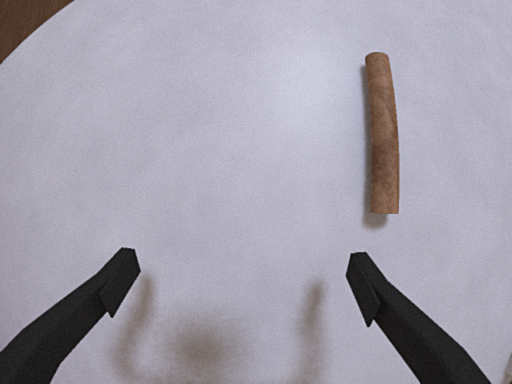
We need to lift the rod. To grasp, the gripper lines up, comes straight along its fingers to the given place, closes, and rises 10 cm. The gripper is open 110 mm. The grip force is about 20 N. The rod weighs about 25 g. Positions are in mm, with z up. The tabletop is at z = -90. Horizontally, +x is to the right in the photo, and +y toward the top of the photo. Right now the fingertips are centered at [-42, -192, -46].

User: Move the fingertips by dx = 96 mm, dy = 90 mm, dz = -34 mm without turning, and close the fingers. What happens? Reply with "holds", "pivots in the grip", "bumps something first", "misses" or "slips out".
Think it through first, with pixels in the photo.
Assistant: Open fingertips: [305, 116] and [434, 129]
Their height above the table: 11 mm
Way in: clear.
The fingers overlap it by 15 mm from their tips.
Width at the pads: 20 mm
Once gripped, the pads press on it head-on.
Weight: about 25 g
Center of mass: [384, 127]
The pads can hold that.
Answer: holds

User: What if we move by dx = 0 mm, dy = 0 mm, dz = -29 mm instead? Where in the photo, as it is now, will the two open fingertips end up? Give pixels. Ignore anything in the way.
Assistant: [158, 252] and [331, 255]

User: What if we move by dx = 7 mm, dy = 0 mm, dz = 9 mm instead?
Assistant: [141, 264] and [366, 267]

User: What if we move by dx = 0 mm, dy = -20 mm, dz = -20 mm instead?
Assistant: [155, 285] and [334, 289]

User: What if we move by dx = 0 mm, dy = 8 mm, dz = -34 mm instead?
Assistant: [161, 238] and [329, 241]

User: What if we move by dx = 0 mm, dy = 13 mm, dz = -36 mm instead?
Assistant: [162, 231] and [329, 233]

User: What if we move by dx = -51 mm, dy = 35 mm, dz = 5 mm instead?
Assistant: [65, 193] and [247, 195]

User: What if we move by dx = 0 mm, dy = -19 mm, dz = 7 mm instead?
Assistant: [134, 297] and [350, 303]
